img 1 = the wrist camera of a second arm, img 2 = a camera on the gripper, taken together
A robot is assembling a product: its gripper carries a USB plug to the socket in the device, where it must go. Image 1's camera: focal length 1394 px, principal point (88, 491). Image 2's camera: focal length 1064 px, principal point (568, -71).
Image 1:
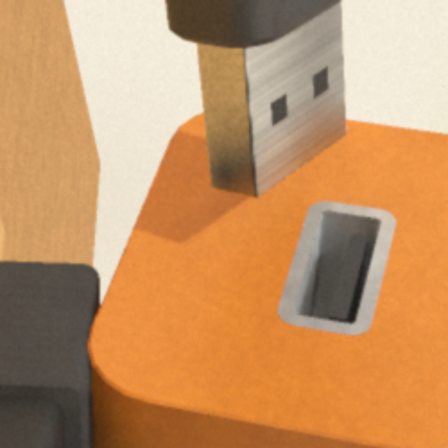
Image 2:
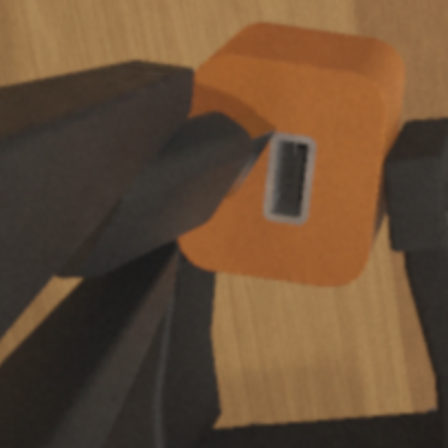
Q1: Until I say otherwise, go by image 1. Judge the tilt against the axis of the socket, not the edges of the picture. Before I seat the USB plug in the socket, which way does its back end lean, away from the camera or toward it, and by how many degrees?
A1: Away from the camera, by 12 degrees.

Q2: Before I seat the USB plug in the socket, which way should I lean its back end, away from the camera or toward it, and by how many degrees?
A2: Toward the camera, by 12 degrees.

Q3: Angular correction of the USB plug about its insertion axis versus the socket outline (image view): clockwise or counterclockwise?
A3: counterclockwise

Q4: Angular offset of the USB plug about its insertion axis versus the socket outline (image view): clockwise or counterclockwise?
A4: clockwise

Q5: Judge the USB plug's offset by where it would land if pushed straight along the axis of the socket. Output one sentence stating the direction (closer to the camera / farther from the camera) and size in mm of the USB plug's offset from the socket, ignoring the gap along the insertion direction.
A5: The USB plug is 5.9 mm farther from the camera.

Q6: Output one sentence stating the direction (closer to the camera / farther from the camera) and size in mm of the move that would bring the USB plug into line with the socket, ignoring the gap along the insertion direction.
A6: Move it 5.9 mm closer to the camera.

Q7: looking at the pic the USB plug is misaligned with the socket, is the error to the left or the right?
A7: to the left

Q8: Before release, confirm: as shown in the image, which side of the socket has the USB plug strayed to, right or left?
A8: Left

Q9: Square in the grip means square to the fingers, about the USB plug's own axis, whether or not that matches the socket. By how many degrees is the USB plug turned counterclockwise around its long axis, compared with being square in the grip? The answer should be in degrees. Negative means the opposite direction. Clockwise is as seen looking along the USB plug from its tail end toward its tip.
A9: -23

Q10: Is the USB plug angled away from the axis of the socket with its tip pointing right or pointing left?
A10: Right

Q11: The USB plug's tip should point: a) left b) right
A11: a
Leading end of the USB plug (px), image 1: (280, 162)
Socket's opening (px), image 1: (338, 265)
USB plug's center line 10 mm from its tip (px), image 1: (271, 35)
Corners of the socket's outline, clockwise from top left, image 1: (322, 210), (382, 219), (355, 325), (291, 314)
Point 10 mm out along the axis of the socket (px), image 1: (352, 159)
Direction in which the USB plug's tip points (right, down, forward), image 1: [0.15, 0.78, 0.61]
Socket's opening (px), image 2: (289, 178)
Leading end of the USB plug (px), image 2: (245, 153)
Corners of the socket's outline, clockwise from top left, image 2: (278, 139), (309, 143), (300, 218), (270, 213)
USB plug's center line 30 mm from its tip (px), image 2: (135, 195)
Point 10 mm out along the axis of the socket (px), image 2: (271, 207)
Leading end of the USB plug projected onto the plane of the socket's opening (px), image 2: (254, 141)
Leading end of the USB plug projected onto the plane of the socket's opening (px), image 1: (276, 209)
